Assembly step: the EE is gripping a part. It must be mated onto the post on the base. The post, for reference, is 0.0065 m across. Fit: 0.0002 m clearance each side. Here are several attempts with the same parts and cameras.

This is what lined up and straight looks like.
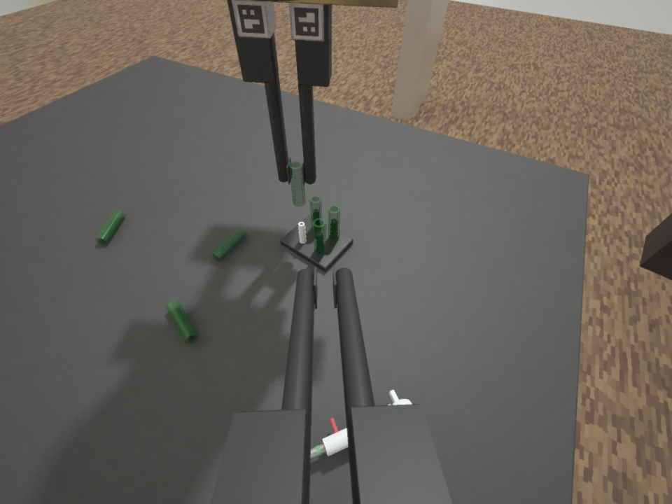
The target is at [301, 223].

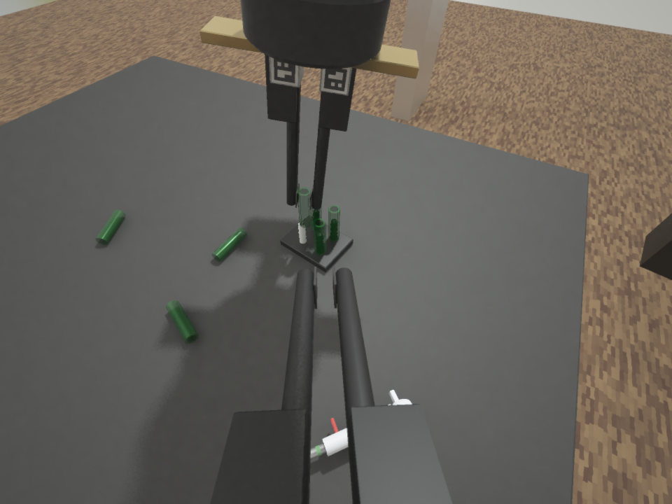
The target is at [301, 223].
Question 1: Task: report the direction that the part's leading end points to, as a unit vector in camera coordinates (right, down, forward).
[-0.04, 0.62, 0.78]

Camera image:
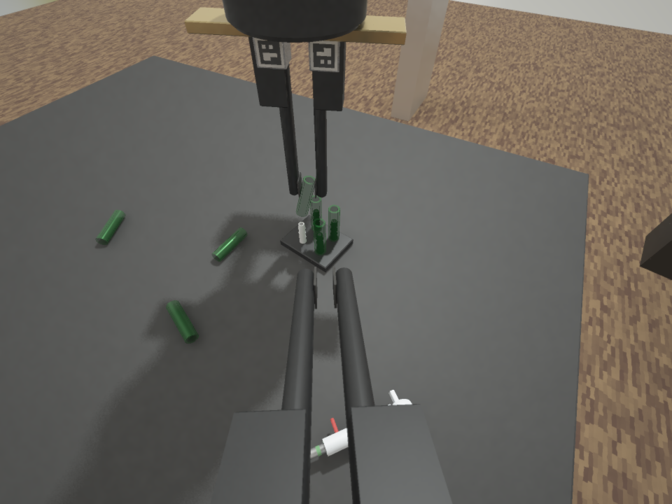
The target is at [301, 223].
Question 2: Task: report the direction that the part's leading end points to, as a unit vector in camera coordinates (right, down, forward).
[-0.25, 0.60, 0.76]

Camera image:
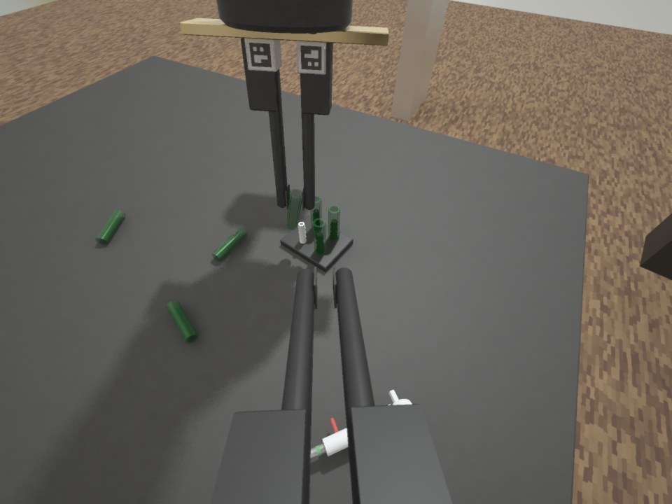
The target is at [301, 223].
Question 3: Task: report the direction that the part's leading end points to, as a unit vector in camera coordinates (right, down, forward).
[-0.19, 0.60, 0.78]

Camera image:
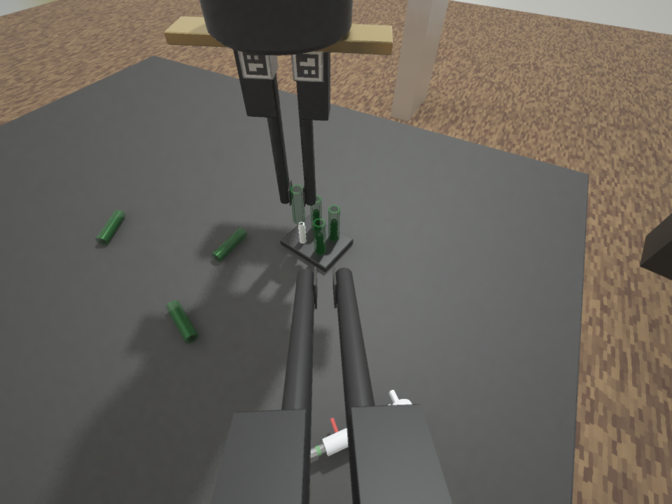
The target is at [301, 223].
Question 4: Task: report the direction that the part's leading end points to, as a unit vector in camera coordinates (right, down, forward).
[-0.05, 0.56, 0.83]

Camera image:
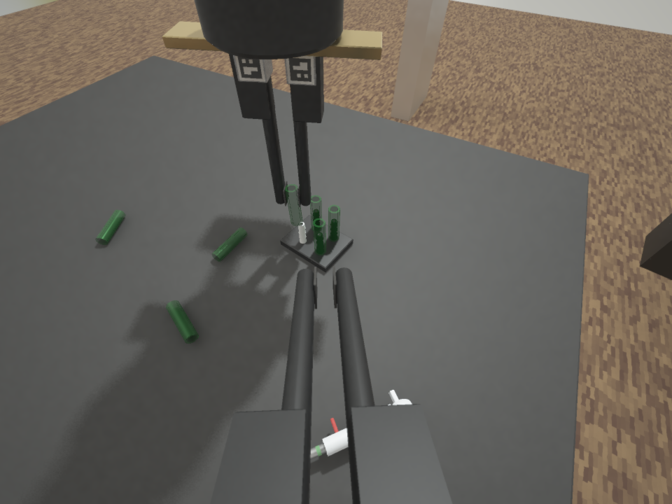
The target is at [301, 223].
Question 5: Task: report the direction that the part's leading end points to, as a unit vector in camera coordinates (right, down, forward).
[0.03, 0.66, 0.75]
